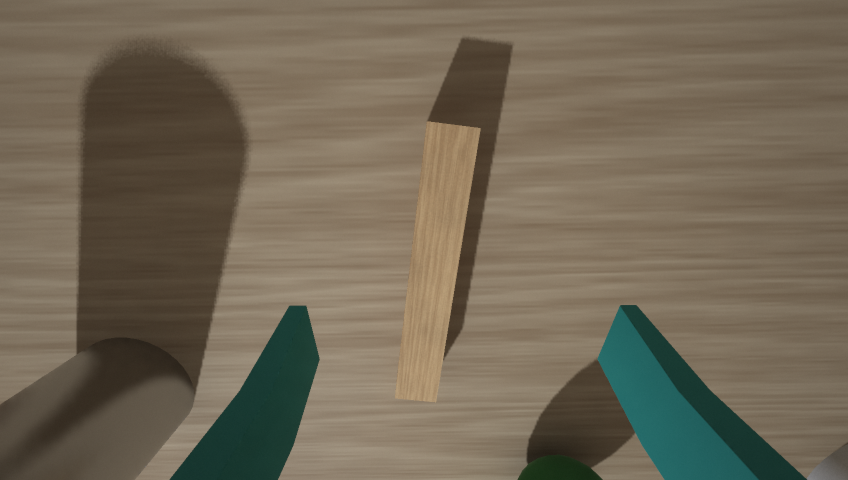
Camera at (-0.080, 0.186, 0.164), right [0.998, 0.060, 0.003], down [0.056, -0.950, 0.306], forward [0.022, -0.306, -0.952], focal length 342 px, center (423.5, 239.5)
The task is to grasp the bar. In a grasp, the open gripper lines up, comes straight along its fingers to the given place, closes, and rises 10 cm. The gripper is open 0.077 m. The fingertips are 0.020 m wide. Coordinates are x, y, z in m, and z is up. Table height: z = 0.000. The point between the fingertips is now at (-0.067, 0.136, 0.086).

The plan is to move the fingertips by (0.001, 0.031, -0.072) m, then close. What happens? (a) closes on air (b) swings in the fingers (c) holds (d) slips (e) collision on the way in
c

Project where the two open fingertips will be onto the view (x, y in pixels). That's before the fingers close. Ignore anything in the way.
(364, 177) and (541, 177)

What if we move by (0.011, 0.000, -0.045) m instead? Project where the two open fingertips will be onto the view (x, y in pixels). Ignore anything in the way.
(377, 268) and (576, 268)

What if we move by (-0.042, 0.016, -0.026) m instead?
(205, 236) and (447, 236)

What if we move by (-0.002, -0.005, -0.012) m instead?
(320, 323) and (576, 323)

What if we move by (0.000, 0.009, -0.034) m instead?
(342, 255) and (563, 255)
